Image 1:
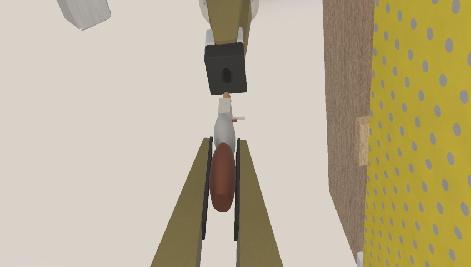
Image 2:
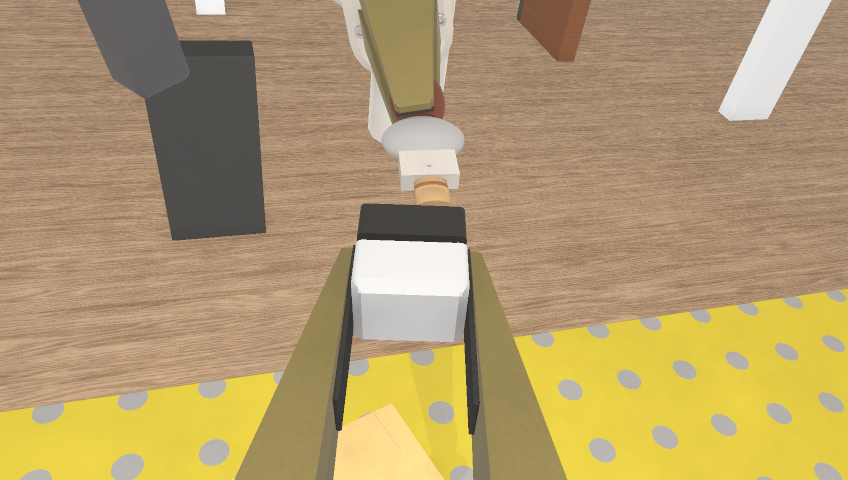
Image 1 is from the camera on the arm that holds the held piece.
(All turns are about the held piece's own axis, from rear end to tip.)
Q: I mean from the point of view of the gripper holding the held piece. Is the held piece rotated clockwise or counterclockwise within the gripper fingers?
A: Counterclockwise
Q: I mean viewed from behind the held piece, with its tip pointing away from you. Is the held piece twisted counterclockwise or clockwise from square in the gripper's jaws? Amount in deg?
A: Counterclockwise, 8°
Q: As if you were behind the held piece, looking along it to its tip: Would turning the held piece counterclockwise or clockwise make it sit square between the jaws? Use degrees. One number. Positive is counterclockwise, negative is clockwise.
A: -8
